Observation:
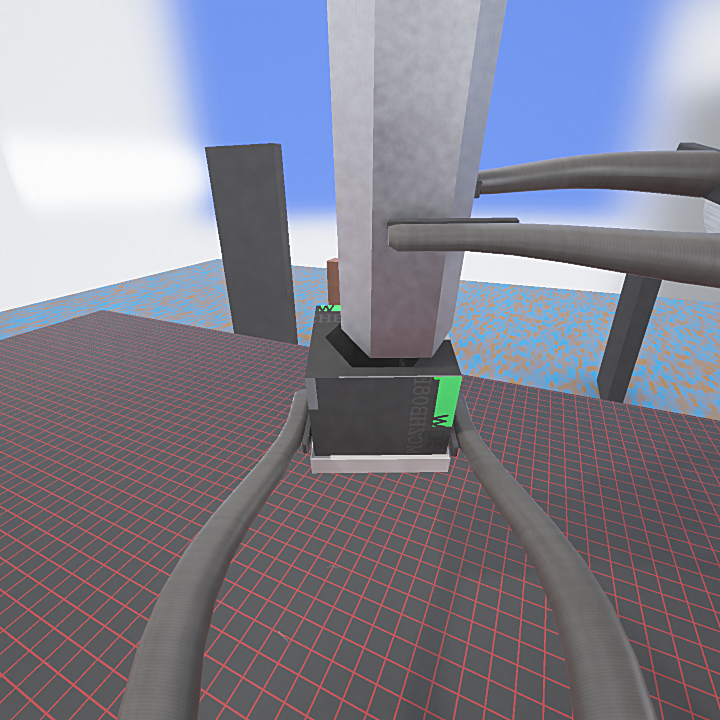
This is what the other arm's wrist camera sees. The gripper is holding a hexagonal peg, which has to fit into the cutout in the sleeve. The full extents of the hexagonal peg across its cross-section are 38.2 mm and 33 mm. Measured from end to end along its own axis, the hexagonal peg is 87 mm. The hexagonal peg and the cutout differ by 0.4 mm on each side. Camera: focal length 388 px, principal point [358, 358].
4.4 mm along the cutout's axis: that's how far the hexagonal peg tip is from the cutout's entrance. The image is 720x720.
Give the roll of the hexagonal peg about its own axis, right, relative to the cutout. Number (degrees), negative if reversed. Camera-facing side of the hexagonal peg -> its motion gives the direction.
0
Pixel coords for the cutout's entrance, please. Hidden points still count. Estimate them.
[380, 336]
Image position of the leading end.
[396, 328]
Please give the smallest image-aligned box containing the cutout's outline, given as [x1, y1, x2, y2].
[328, 311, 432, 367]
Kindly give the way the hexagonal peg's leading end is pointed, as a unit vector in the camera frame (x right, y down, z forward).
[0.01, 0.78, 0.62]
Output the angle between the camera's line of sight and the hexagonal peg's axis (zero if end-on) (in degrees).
56 degrees
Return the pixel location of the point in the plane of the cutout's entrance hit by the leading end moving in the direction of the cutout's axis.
[396, 338]
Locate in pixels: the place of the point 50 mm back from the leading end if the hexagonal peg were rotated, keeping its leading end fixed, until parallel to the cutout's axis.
[406, 170]
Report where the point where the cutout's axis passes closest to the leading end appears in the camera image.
[380, 326]
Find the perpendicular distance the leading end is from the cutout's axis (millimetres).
5.7 mm
